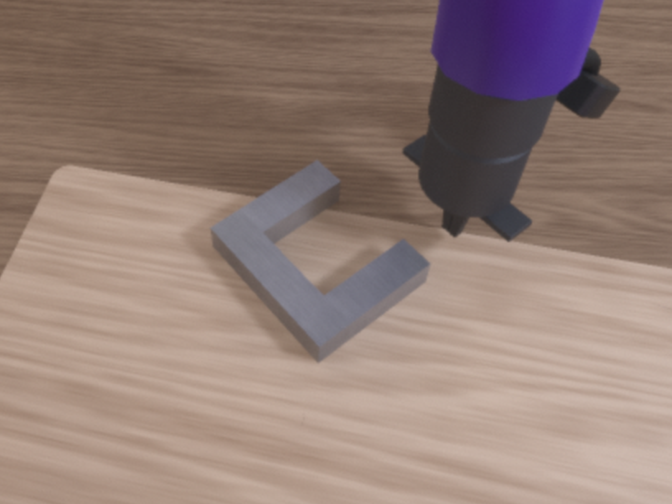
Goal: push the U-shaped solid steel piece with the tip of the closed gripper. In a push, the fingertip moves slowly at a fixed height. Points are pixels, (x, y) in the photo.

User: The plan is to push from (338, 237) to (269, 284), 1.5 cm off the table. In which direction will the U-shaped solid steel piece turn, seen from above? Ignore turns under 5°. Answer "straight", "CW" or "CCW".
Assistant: straight
